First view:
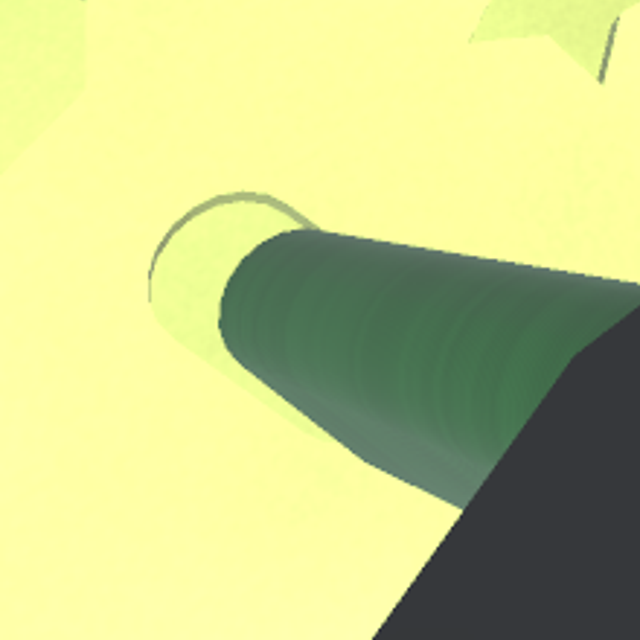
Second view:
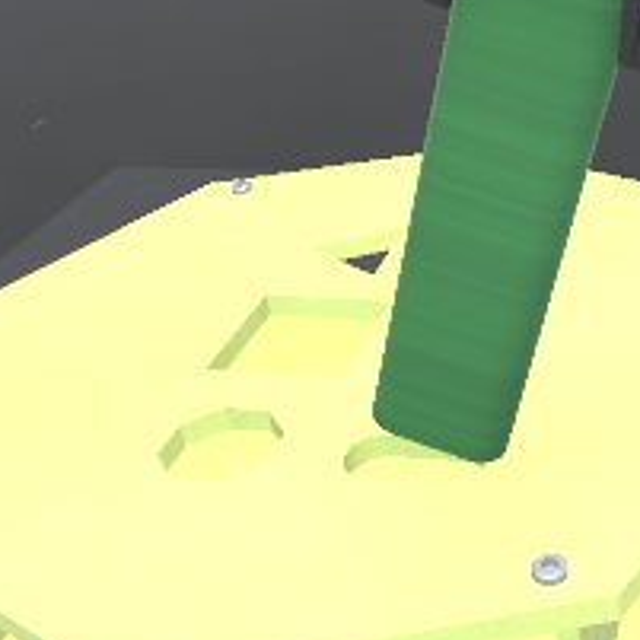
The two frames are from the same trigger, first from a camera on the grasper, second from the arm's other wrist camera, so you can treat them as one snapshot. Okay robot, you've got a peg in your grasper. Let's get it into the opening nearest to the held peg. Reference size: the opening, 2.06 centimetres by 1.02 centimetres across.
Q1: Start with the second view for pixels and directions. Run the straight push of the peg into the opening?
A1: No. Swing the peg's back end 16° left and 8° away from the camera, pivoting on its tip. Move the peg 4.2 mm left and 2.1 mm away from the camera. Then push it straight in.

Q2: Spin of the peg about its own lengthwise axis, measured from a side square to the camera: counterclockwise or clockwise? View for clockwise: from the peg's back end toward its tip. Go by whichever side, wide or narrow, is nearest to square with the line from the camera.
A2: Clockwise
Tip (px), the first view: (353, 350)
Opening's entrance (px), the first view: (295, 315)
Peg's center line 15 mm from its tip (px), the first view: (432, 376)
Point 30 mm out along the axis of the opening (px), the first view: (318, 249)
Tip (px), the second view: (440, 427)
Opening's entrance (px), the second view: (414, 459)
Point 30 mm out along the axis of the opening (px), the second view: (382, 272)
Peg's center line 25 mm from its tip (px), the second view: (476, 279)
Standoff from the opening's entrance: 6.2 mm
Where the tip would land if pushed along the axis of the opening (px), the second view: (445, 463)
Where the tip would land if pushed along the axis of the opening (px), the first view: (346, 359)

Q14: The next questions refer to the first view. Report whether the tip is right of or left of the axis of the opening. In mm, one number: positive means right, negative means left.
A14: +3.9

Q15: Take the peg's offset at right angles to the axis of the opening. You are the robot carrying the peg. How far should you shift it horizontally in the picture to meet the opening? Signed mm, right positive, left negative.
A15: -3.9 mm
